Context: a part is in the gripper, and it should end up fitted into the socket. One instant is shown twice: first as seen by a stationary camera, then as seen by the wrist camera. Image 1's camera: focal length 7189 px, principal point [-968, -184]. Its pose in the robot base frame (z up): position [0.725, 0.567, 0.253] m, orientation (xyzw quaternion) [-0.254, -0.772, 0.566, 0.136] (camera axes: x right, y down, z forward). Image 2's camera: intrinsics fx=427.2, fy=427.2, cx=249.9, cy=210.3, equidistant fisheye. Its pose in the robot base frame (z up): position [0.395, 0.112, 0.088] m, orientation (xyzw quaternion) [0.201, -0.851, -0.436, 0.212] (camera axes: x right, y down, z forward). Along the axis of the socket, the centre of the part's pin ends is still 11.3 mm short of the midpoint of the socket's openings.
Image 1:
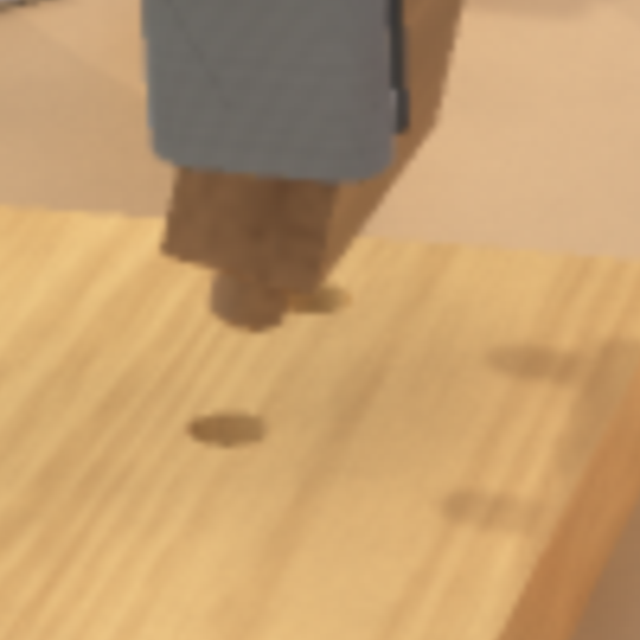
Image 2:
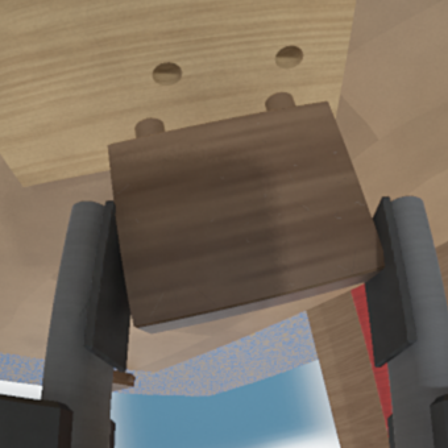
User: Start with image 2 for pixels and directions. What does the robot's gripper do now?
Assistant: Tilt the part's back end 2° to the left and 12° nearer to the camera, pivoting on its leading end. Shift the part 5 mm to the right and 2 mm nearer to the camera. Then guide it straight in.

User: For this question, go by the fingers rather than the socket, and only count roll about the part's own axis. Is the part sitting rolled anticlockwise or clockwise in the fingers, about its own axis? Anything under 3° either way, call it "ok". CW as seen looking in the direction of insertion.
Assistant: ok
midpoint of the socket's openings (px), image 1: [271, 362]
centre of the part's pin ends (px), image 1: [286, 261]
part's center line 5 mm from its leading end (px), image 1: [298, 205]
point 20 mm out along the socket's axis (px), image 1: [265, 137]
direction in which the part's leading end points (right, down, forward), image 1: [-0.14, 0.93, 0.35]
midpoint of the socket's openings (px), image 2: [228, 64]
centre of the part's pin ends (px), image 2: [214, 110]
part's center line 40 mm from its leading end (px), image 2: [262, 300]
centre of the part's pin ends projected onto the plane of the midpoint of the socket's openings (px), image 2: [207, 77]
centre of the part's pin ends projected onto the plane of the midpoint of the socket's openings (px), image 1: [289, 389]

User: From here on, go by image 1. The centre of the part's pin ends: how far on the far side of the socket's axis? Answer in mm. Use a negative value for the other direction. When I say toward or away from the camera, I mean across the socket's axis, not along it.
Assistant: -6
